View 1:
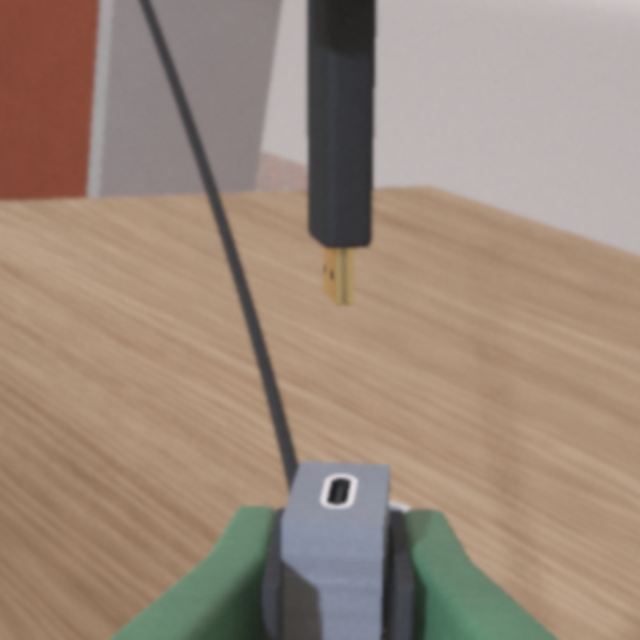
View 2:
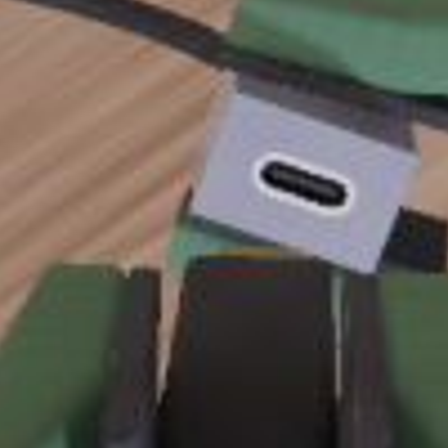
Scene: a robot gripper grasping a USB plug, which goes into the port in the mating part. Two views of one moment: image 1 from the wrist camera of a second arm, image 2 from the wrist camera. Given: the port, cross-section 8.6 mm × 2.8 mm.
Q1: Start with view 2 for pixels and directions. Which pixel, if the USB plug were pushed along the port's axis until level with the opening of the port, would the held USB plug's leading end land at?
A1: [260, 176]

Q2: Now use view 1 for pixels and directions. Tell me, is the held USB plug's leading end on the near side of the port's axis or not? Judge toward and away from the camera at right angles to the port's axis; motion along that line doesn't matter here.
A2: No

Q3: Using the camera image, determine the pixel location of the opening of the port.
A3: [339, 491]

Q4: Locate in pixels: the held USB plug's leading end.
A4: [338, 298]

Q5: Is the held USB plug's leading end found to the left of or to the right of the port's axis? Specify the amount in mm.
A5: 0 mm

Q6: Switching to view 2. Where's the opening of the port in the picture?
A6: [304, 184]

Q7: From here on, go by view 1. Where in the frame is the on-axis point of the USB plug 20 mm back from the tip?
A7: [339, 125]

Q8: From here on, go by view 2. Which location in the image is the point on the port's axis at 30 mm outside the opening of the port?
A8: [311, 294]

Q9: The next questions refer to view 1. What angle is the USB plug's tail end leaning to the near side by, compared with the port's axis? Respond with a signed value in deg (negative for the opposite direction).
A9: -1

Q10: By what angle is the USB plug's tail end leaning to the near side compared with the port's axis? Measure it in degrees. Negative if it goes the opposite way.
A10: -1

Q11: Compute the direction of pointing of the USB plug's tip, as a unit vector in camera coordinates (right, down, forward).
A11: [0.01, 0.92, 0.40]

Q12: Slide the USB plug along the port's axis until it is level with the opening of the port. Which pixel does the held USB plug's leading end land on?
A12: [337, 477]

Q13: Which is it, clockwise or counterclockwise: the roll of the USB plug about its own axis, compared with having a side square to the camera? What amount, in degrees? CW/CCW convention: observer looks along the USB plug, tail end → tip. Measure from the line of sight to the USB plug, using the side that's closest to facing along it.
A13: Counterclockwise, 13 degrees

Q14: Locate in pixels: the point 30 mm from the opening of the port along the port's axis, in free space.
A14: [340, 258]

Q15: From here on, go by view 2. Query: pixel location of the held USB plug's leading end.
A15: [260, 260]

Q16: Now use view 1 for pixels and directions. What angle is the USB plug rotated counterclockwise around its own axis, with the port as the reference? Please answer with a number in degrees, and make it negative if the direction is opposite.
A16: 19

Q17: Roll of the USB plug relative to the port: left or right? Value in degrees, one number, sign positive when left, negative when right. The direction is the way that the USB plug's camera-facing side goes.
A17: -19
